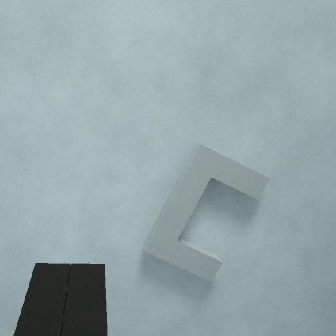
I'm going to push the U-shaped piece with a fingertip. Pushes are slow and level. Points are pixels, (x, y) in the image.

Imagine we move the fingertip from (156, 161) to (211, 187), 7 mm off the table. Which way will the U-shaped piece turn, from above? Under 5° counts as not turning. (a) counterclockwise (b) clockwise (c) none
b
